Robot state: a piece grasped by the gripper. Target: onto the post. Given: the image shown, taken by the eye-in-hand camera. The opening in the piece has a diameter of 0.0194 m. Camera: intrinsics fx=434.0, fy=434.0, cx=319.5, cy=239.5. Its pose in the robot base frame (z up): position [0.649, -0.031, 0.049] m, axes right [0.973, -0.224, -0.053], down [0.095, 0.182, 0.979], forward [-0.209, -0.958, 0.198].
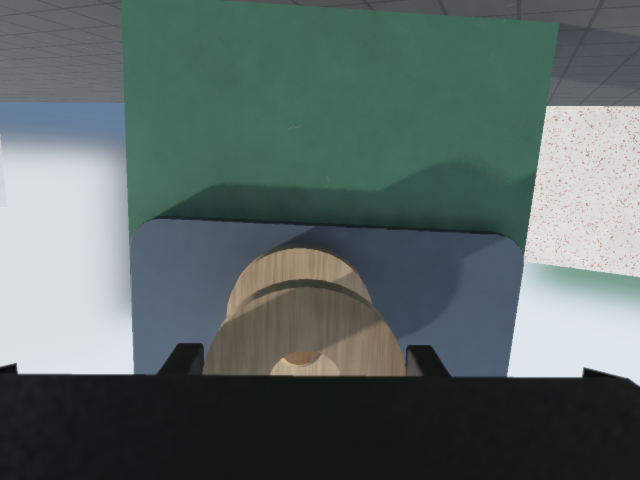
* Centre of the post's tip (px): (298, 347)
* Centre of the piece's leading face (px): (305, 370)
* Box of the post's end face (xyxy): [280, 330, 317, 364]
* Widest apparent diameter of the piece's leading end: 190 px
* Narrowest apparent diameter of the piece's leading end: 177 px
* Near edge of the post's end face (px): (299, 330)
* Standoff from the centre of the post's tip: 14.0 mm
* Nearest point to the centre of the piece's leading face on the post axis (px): (297, 370)
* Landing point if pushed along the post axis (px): (305, 348)
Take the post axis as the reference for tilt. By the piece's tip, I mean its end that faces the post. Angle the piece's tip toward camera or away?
toward
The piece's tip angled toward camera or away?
away
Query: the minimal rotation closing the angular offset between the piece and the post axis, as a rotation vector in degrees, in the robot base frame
[2, 0, 1]
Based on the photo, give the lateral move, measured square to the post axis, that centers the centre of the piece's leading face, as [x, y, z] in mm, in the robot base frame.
[-2.0, 0.5, -0.1]
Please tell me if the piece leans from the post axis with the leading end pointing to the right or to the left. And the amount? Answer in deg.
0.7° left
